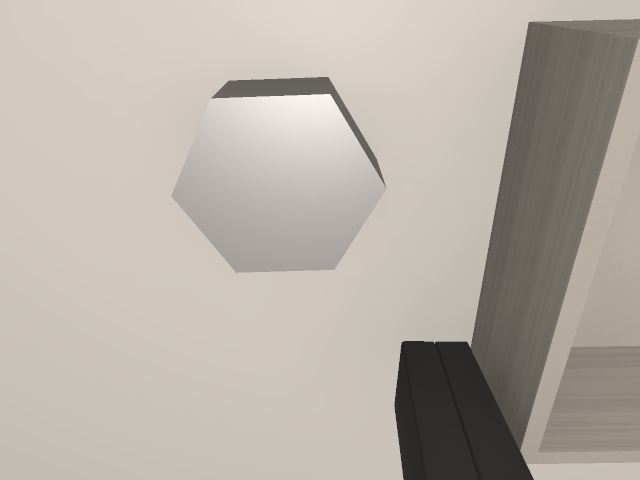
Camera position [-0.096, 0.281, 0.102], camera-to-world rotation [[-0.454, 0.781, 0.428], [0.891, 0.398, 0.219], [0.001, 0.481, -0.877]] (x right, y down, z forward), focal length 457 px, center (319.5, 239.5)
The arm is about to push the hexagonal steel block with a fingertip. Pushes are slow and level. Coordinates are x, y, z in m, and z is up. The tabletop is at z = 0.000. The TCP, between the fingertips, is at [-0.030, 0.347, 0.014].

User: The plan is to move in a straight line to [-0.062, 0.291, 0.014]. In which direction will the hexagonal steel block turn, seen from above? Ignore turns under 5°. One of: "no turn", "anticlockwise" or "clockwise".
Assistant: no turn

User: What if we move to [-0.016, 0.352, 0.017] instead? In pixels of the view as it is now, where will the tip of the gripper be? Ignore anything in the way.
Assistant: [420, 422]
